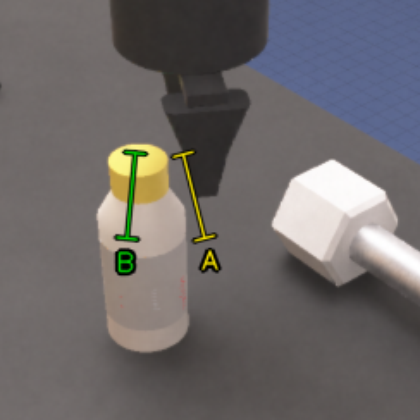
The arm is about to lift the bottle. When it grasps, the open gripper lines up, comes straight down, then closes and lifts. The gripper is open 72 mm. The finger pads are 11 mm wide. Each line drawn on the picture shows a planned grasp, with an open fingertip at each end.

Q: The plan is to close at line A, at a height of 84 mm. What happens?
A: The fingers miss it, and close on air.
